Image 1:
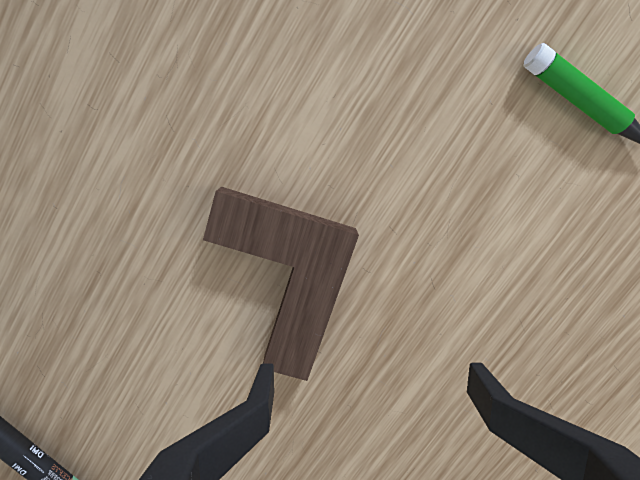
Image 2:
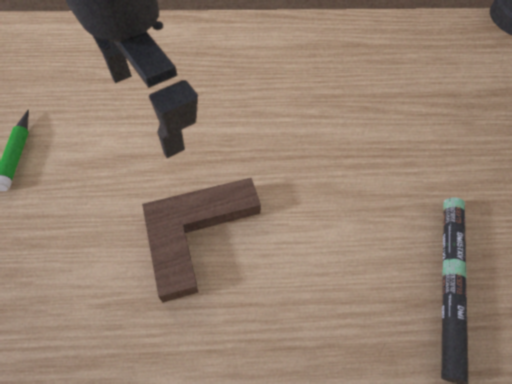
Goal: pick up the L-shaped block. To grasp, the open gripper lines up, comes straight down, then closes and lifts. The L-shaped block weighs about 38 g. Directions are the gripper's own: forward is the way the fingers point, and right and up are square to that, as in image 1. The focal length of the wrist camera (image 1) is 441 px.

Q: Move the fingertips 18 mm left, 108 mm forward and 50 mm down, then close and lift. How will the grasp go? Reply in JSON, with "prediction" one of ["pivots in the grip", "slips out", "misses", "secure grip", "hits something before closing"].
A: {"prediction": "secure grip"}

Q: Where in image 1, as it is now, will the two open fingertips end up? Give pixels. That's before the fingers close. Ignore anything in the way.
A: (260, 351) and (368, 351)

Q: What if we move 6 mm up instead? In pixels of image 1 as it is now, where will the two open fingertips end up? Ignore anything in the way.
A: (273, 362) and (469, 361)

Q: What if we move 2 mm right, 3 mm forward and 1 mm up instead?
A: (280, 371) and (471, 370)
